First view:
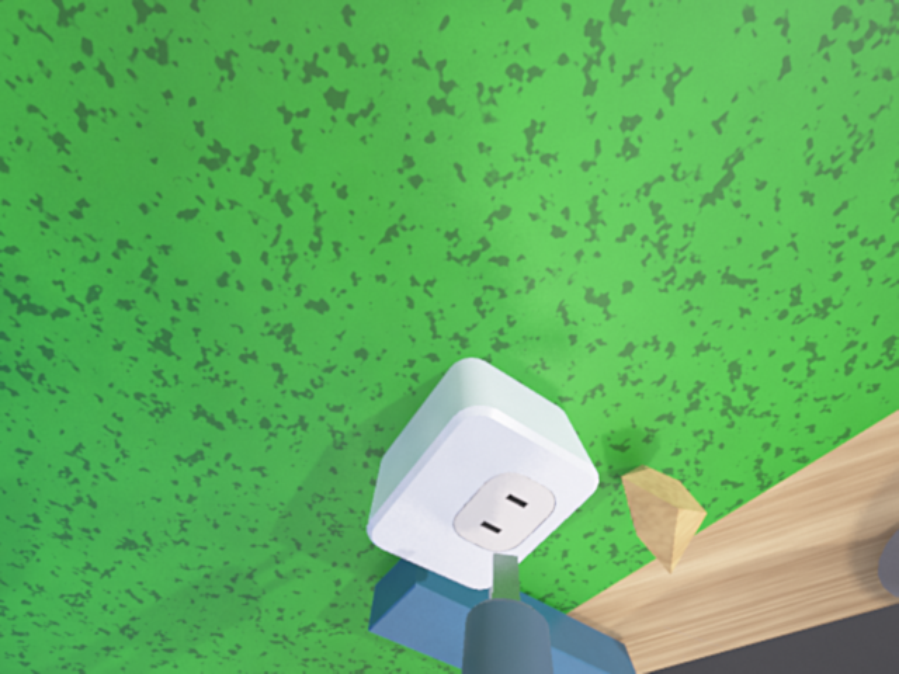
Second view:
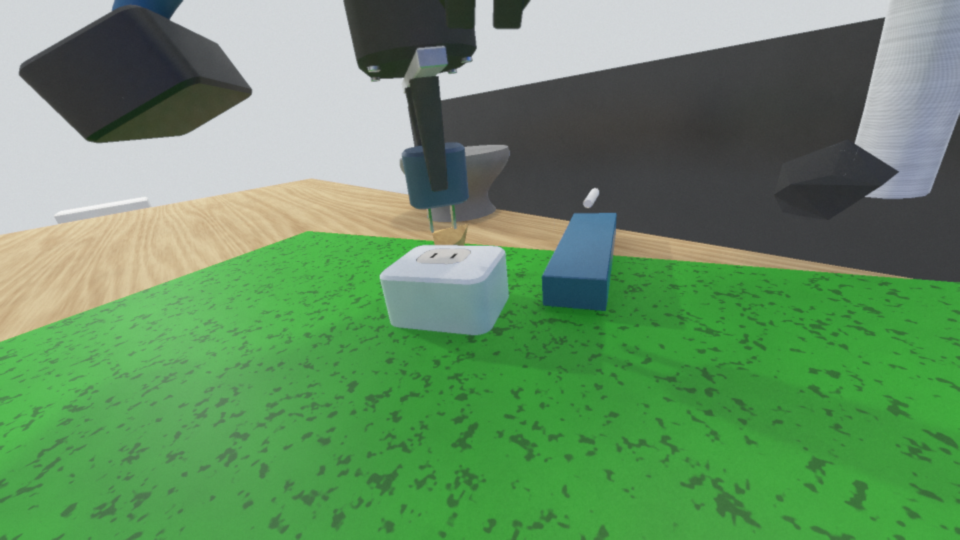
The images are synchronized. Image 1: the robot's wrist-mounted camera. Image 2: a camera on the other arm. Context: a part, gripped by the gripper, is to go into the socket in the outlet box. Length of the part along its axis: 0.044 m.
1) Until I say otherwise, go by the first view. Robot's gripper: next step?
Swing the part's rear end 8° right, pivoting on its tip. Turn it 34° clockwise, as seen from its rear end. Move the part 2.9 mm right and 1.2 mm to the near side. Then guide it straight in.

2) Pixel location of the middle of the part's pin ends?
(503, 571)

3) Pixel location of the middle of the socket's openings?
(503, 514)

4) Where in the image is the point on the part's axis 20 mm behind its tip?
(504, 663)

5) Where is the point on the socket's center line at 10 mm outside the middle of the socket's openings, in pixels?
(509, 544)

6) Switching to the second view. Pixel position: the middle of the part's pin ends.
(443, 229)

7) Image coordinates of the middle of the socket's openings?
(443, 255)

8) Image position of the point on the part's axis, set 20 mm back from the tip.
(438, 194)

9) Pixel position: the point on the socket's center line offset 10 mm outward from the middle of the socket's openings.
(441, 239)

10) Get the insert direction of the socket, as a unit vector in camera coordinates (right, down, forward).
[0.11, 0.91, 0.39]

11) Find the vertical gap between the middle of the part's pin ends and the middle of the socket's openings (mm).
16.5 mm

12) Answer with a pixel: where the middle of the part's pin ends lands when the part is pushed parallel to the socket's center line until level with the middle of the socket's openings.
(447, 256)

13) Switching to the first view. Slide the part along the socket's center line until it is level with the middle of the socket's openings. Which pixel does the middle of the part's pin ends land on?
(494, 518)

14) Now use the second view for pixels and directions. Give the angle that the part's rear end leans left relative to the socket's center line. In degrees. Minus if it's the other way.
-1
